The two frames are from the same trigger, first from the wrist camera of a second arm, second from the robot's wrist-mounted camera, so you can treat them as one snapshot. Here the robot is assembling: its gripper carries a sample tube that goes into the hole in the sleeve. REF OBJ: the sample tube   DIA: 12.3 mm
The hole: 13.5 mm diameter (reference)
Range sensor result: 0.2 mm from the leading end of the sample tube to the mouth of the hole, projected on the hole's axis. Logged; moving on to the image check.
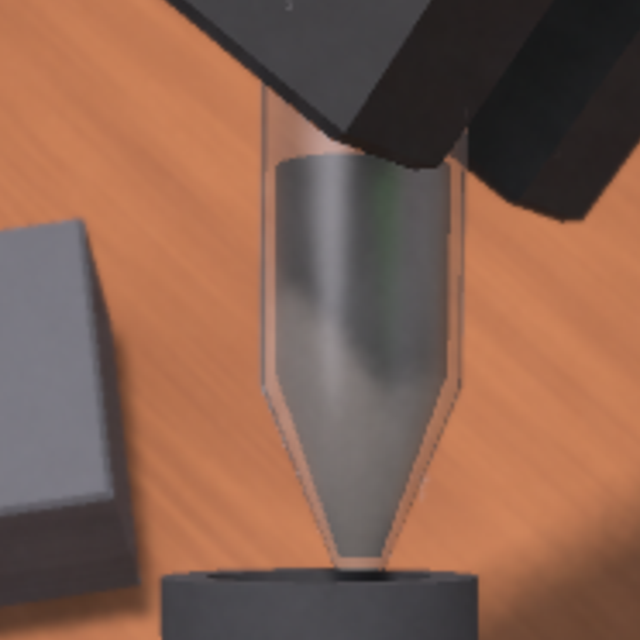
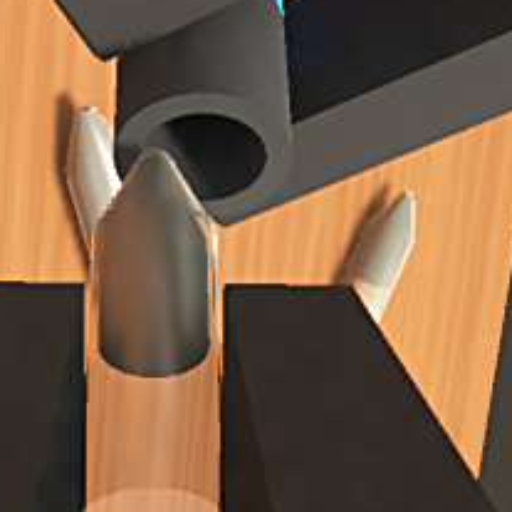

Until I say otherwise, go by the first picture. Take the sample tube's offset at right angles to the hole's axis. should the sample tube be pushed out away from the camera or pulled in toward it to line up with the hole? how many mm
pulled in toward the camera, 4.4 mm
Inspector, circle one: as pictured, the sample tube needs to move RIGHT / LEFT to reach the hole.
Left
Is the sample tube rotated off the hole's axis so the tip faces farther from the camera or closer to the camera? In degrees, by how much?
farther, 1°
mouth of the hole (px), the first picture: (319, 575)
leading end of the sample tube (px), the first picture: (359, 569)
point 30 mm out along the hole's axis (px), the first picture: (318, 50)
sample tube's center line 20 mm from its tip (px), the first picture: (362, 236)
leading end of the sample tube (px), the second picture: (154, 158)
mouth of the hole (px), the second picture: (202, 158)
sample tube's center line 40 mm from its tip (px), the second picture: (152, 500)
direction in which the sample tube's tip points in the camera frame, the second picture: [0.00, -0.79, 0.61]
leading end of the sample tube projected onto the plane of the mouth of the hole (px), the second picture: (154, 157)
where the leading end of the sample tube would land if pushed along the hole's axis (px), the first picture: (359, 572)
